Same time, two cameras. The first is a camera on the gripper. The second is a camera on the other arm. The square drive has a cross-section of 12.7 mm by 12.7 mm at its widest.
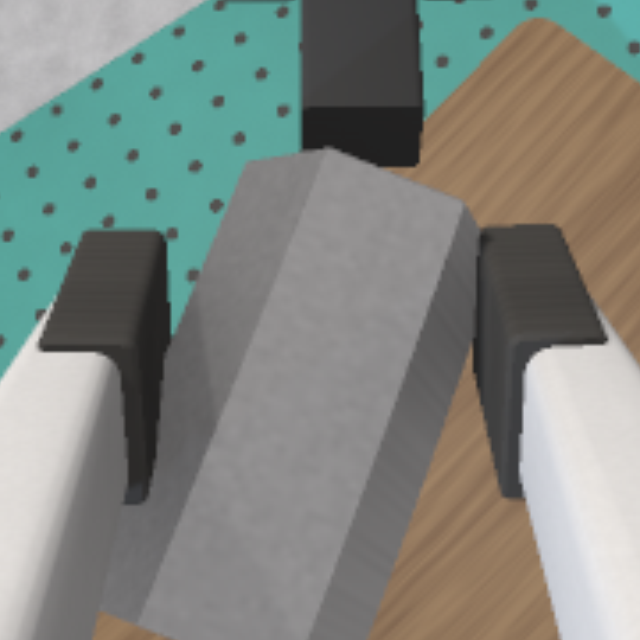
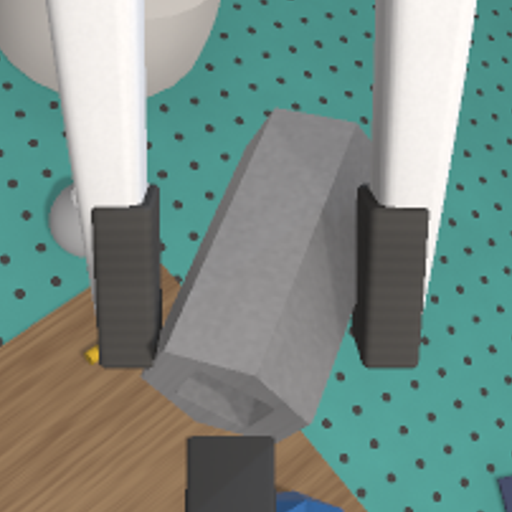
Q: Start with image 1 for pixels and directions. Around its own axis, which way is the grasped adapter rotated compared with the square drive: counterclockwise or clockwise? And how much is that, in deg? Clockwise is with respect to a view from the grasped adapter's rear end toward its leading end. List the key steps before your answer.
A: Across its leading end, its midline runs from (271, 190) to (483, 231)
Matched to the square drive, that would run from (263, 174) to (486, 246)
So it's rolled about 19° counterclockwise
Answer: counterclockwise, 19°
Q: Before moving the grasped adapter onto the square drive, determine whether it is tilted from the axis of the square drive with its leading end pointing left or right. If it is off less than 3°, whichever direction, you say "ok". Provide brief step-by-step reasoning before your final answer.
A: Leading end at (373, 210)
30 mm back along its center line: (271, 480)
If it were straight, that would be at (382, 490)
The difference has a component of 112.2 px left
At about 10.51 px/mm, that's 112.2 / 10.51 = 10.7 mm
Its rear end leans asin(10.7 / 30) = 21° that way, so its leading end points right
Answer: right
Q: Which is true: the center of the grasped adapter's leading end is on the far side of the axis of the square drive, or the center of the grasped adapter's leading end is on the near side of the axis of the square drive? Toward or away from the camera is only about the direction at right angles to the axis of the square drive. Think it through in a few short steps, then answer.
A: Image 1: leading end at (373, 210), square drive at (361, 138)
Image 2: leading end at (223, 400), square drive at (230, 446)
Let g be the gap along the axis, d the offset away from image 1's camera, and s the offset to the right in image 1
s ≈ 1.1 mm
In image 1 it looks 7.5 mm out along the axis: 0.86 g + 0.51 d = 7.5
In image 2 it looks 7.0 mm out along the axis: 0.97 g - 0.22 d + 0.01 s = 7.0
Solving: g = 7.6 mm, d = 1.8 mm
Answer: far side
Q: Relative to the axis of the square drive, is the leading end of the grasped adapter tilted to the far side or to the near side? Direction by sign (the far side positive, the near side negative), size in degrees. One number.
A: -6
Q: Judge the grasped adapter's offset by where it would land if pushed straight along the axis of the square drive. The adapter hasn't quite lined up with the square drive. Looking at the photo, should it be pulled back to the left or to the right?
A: It should be pulled back to the left.
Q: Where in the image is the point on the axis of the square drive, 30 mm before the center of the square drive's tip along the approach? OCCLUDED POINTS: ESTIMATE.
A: (369, 409)
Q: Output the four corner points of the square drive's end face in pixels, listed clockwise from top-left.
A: (299, 107), (425, 105), (418, 167), (302, 168)
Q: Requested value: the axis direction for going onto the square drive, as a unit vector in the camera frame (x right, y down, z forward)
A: [-0.01, -0.81, 0.59]
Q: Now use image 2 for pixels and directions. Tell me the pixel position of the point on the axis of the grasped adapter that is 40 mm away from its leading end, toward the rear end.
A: (306, 197)
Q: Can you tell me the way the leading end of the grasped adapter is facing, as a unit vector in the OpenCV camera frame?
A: [-0.35, 0.86, -0.37]
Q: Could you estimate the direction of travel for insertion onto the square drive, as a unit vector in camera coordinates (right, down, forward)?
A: [0.00, 0.96, -0.28]
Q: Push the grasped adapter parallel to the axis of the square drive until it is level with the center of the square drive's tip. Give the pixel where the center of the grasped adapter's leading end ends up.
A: (223, 449)
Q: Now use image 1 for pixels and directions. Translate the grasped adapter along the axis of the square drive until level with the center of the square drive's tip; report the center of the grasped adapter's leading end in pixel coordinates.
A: (371, 147)
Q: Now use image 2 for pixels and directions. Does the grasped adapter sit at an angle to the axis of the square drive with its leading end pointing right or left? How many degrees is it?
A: left, 21°
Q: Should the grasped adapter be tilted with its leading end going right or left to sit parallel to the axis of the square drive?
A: right
